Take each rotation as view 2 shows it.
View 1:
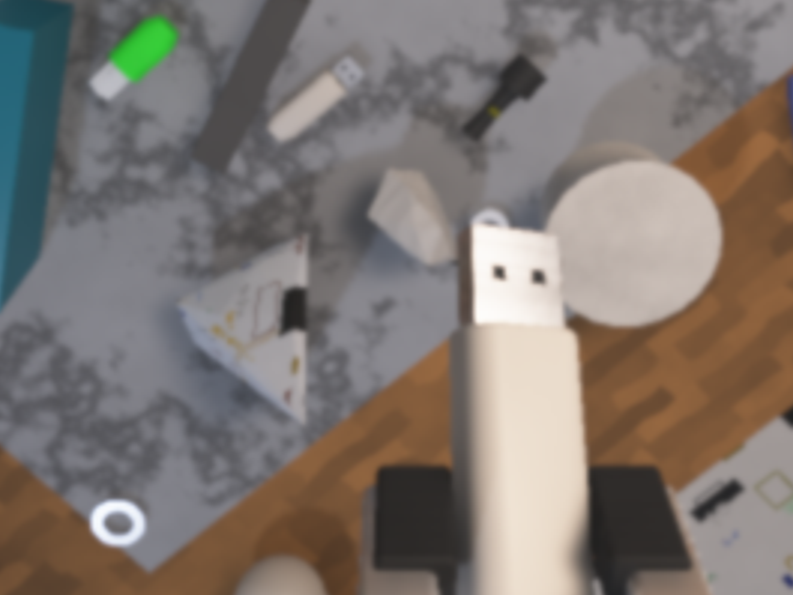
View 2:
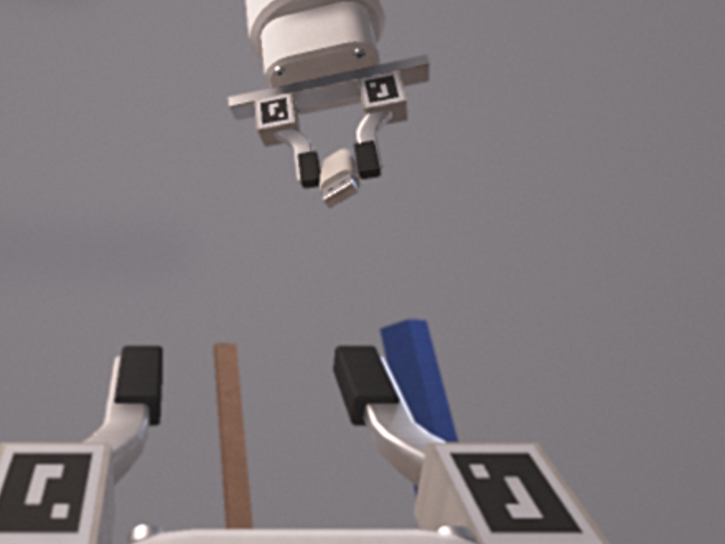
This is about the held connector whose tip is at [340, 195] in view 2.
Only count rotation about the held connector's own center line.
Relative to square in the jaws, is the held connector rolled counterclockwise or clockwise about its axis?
Counterclockwise
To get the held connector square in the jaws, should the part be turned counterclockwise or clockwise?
Clockwise
